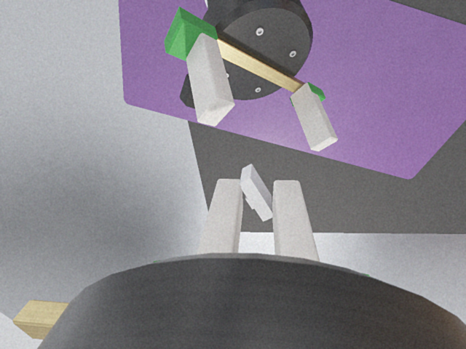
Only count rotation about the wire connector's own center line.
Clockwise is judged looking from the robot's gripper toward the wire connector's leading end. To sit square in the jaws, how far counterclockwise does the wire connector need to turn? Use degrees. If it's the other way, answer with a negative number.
-30
